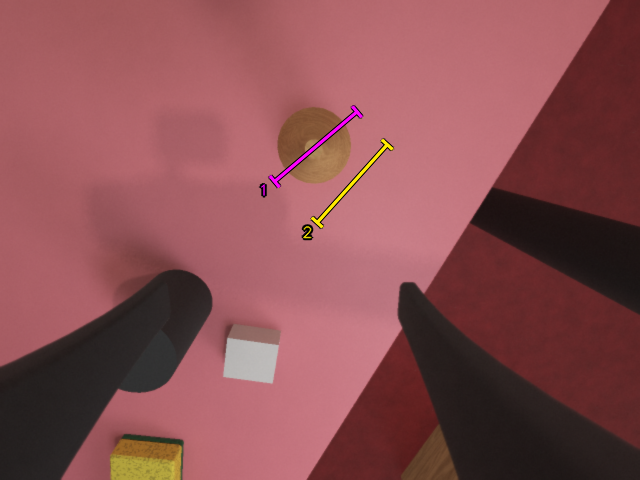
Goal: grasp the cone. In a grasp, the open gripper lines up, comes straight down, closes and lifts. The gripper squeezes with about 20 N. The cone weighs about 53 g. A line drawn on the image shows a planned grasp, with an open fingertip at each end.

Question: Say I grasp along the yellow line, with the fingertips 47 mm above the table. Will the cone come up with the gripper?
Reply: No.
